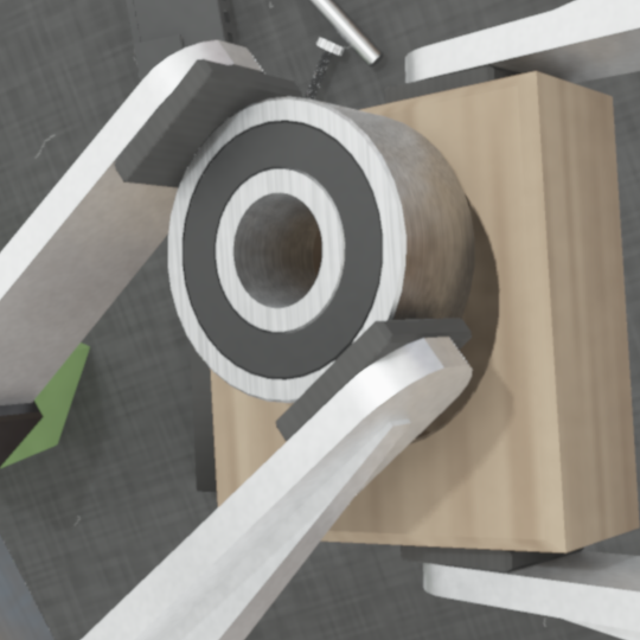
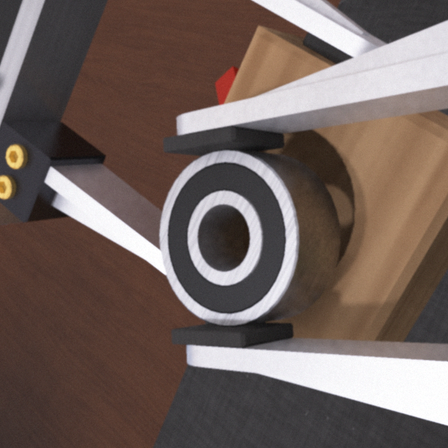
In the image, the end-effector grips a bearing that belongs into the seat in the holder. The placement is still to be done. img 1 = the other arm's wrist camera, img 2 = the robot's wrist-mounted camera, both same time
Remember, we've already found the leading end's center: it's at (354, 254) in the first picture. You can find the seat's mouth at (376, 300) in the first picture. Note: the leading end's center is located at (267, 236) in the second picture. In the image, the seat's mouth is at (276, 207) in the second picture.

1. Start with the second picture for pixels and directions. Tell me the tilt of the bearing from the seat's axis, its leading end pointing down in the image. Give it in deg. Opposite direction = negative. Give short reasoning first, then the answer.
Leading end at (267, 236)
10 mm back along its center line: (232, 237)
If it were straight, that would be at (234, 240)
The difference has a component of 3.1 px up in the image
At about 6.04 px/mm, that's 3.1 / 6.04 = 0.5 mm
Its back end leans asin(0.5 / 10) = 3° that way, so its leading end points down in the image
Answer: 3
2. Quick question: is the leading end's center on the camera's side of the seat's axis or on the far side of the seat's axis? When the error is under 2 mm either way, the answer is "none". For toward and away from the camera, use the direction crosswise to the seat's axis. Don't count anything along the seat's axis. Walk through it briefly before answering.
The second picture: leading end at (267, 236), seat at (276, 207)
The first picture: leading end at (354, 254), seat at (376, 300)
Let g be the gap along the axis, d the offset away from the second picture's camera, and s the offset downward in the second picture
s ≈ 5.0 mm
In the second picture it looks 1.8 mm out along the axis: 0.54 g + 0.84 d - 0.03 s = 1.8
In the first picture it looks 2.4 mm out along the axis: 0.63 g - 0.59 d + 0.51 s = 2.4
Solving: g = 1.2 mm, d = 1.5 mm
Answer: none
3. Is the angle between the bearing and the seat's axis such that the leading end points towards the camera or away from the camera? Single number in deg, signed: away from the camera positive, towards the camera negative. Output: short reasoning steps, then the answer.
If it were straight, the bearing would be seen about 33° from end-on
It's seen about 36° from end-on
Its back end leans 36 - 33 = 3° away from the camera, so its leading end points towards the camera
Answer: -3
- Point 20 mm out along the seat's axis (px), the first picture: (237, 298)
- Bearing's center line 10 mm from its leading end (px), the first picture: (293, 251)
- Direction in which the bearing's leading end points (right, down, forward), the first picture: [0.51, -0.03, 0.86]
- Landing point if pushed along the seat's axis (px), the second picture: (271, 236)
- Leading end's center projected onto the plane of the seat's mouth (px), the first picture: (361, 255)
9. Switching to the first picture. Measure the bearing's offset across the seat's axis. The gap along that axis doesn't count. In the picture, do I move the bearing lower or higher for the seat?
Move it lower in the picture.
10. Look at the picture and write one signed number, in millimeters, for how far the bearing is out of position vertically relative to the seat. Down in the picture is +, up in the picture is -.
-4.7 mm
